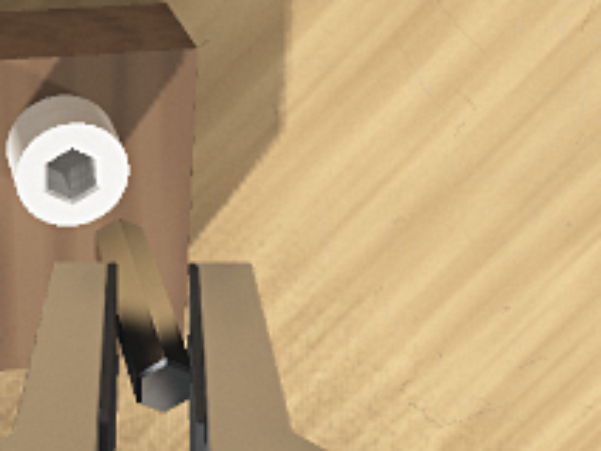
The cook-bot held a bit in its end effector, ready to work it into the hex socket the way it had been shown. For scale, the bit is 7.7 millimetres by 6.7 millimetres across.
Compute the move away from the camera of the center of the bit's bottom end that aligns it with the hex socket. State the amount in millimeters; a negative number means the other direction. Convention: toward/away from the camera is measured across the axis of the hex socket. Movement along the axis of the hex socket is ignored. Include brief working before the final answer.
Tip at (118, 240), hex socket at (72, 175)
Gap along the axis ≈ 17.4 mm
Pushed straight in, it lands at (94, 183)
Its miss has a component of 15.5 px away from the camera
Scale that way ≈ 5.93 px/mm
Offset = 15.5 / 5.93 = 2.6 mm
Answer: -2.6
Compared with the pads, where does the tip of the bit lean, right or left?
Left
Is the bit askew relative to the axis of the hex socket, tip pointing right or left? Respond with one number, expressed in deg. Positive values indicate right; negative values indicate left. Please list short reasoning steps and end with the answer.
Tip at (118, 240)
30 mm back along its center line: (158, 365)
If it were straight, that would be at (168, 364)
The difference has a component of 9.8 px left
At about 8.47 px/mm, that's 9.8 / 8.47 = 1.2 mm
Its back end leans asin(1.2 / 30) = 2° that way, so its tip points right
Answer: 2
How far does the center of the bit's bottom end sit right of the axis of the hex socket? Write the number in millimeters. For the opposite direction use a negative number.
2.6
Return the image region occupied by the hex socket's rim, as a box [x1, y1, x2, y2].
[47, 150, 97, 199]
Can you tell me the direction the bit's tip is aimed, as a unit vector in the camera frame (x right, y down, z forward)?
[-0.18, -0.43, 0.88]
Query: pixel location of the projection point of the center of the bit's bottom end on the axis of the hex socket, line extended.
(94, 232)
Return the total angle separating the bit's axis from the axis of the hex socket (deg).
2 deg
